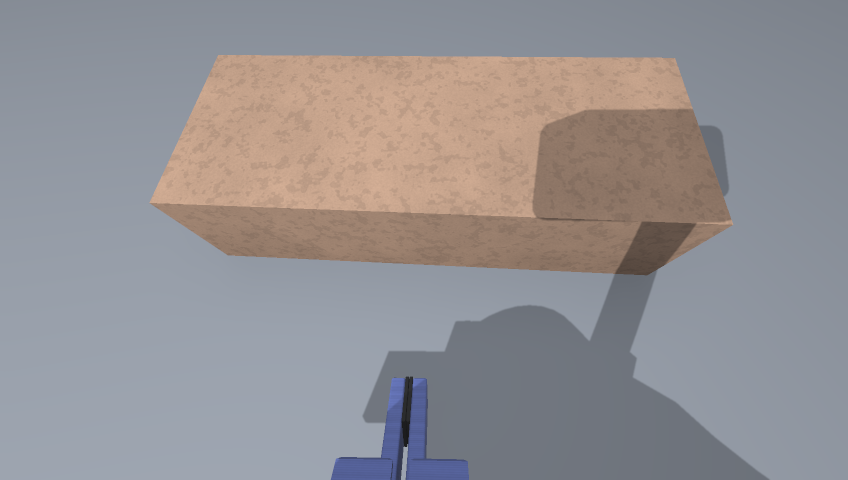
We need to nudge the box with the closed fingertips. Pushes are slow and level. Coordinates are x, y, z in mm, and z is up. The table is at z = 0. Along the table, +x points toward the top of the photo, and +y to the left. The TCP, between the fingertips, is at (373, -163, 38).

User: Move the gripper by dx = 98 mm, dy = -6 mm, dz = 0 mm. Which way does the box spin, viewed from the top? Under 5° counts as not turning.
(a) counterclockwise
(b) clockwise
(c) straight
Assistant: c
